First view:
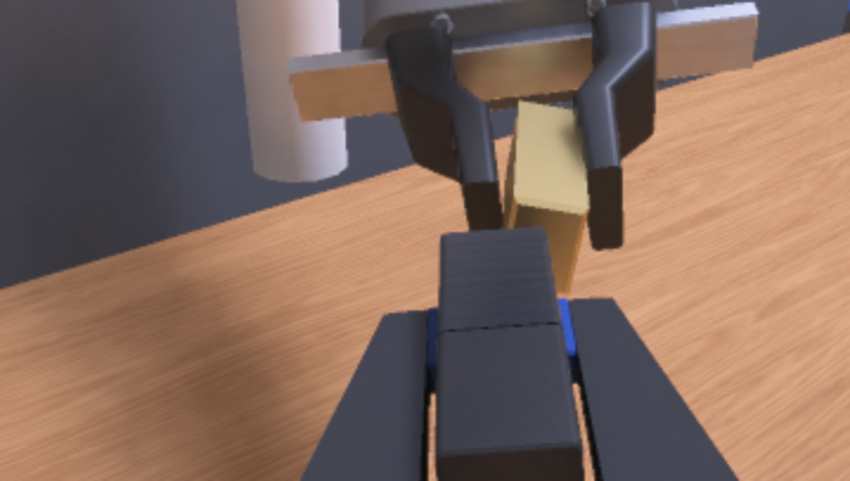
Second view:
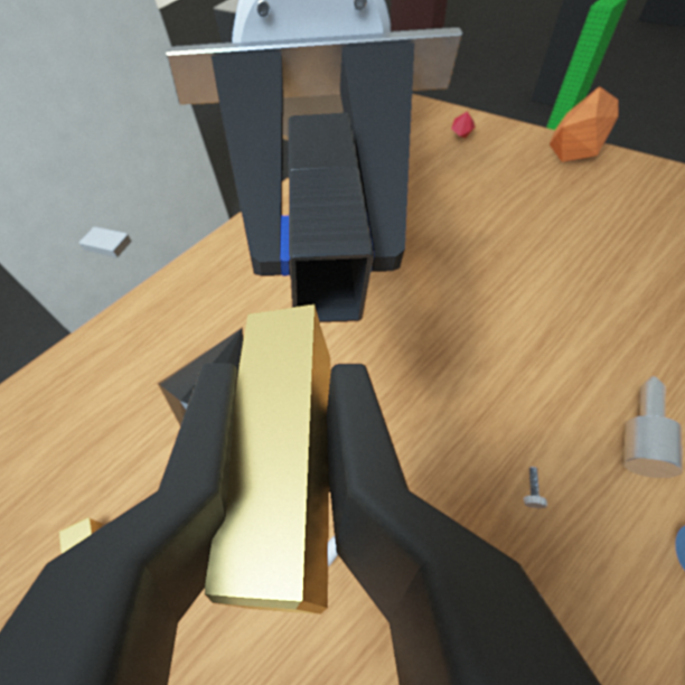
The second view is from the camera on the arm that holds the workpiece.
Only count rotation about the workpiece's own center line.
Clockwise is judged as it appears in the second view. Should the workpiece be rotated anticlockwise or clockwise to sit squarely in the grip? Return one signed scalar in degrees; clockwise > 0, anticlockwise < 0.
16
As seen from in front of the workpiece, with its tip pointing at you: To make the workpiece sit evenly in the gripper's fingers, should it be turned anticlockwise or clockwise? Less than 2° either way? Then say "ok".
anticlockwise
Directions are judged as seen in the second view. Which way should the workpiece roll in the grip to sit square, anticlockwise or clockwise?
clockwise
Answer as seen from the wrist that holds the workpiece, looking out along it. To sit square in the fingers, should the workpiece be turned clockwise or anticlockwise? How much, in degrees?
16° clockwise
